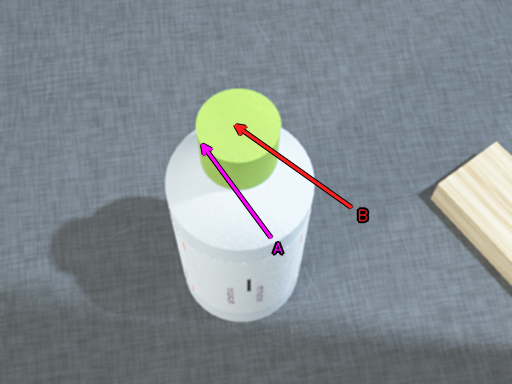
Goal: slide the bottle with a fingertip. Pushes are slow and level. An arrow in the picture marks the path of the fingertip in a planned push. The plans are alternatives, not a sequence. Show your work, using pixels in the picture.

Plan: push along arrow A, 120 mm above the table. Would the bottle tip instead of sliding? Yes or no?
Center of mass: (240, 220)
Path: (270, 236) to (202, 145)
The push is 120 mm up, and the edge of the base is 28 mm past the center of mass.
Tipping takes table friction over about 0.2, and most tables have more.
Answer: Yes

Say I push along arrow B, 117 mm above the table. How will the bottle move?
Center of mass: (240, 220)
Path: (350, 206) to (236, 125)
The push is 117 mm up, and the edge of the base is 28 mm past the center of mass.
Tipping takes table friction over about 0.2, and most tables have more.
Answer: It starts to tip over.
